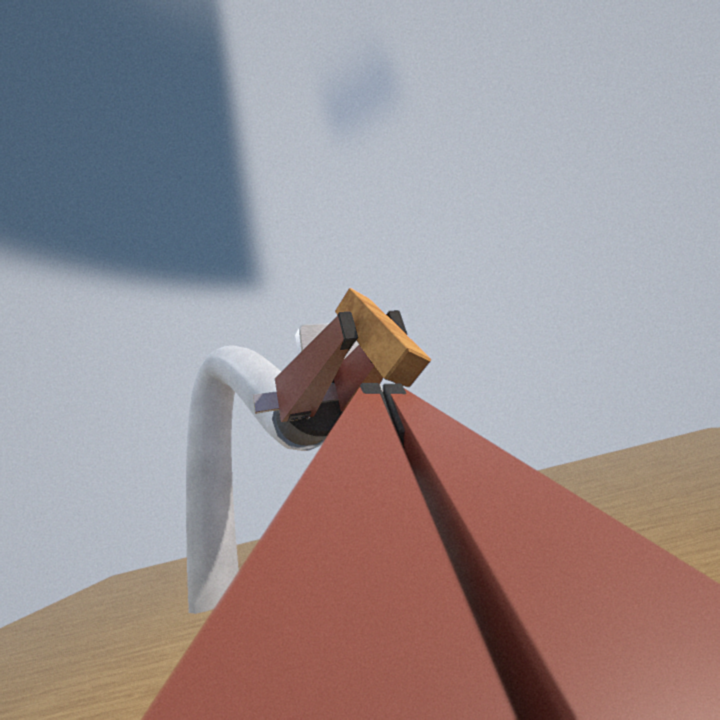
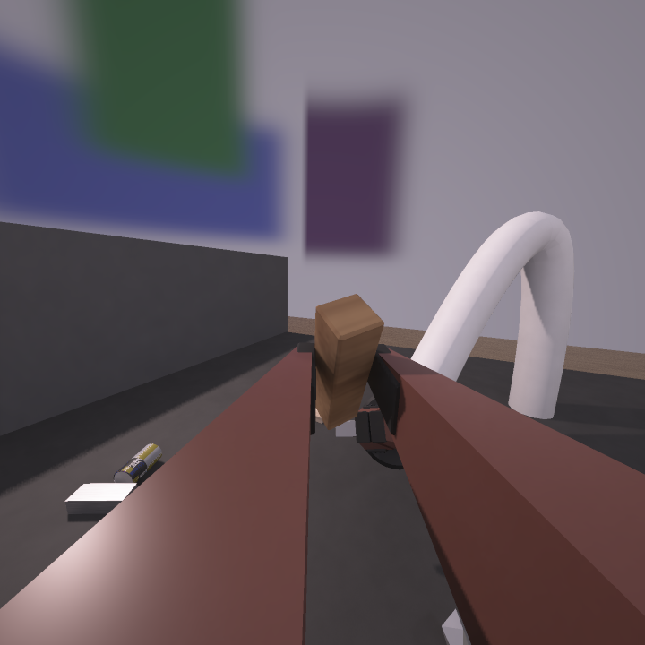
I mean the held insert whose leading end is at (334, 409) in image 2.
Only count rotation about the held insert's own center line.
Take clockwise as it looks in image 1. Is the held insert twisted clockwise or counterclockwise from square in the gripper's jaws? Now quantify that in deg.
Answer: clockwise, 27°
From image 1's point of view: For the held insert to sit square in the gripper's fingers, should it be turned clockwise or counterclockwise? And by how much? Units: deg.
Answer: counterclockwise, 27°
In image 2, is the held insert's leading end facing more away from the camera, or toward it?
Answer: away
